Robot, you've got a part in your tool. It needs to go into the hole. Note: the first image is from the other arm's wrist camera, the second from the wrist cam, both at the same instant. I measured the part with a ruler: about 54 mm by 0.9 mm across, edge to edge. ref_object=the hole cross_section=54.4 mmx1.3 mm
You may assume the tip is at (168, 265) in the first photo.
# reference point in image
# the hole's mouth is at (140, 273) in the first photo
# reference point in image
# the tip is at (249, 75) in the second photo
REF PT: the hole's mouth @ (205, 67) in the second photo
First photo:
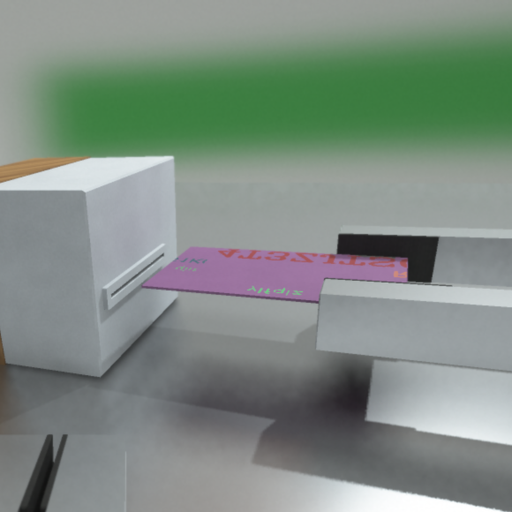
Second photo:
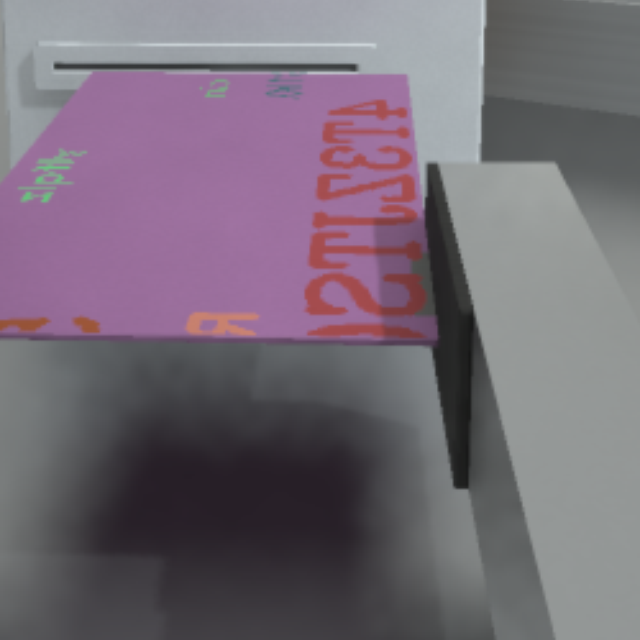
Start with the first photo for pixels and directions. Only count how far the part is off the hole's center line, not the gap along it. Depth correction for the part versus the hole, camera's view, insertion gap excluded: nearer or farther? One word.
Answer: nearer

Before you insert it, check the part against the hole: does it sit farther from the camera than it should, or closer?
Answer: Farther

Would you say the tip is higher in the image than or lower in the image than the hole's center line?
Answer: higher

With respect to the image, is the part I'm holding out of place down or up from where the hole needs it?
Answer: up

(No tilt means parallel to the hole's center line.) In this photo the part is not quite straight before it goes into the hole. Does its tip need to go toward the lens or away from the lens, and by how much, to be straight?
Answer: Toward the lens, 2°

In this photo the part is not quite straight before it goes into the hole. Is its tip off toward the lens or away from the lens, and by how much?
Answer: Away from the lens, 2°

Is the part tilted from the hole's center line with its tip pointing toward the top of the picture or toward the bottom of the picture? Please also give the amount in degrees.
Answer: up, 1 degree

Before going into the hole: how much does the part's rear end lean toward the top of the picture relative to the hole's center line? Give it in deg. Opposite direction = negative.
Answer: -1
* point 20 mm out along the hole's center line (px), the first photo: (189, 276)
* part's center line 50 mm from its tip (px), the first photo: (296, 274)
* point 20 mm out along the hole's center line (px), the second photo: (191, 103)
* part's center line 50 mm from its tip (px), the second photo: (209, 190)
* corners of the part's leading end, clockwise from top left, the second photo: (100, 71), (399, 74), (399, 79), (101, 76)
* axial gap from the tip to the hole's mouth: 8.7 mm
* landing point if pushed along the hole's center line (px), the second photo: (253, 61)
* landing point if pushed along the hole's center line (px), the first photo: (148, 264)

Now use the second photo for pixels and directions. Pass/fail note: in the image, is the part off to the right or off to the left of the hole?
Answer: Off to the right

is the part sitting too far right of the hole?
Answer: yes

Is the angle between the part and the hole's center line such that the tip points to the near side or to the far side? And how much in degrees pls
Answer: near side, 1 degree

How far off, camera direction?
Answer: 3.9 mm too close to the camera.

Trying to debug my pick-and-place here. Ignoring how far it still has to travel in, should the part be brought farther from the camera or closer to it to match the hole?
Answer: Farther
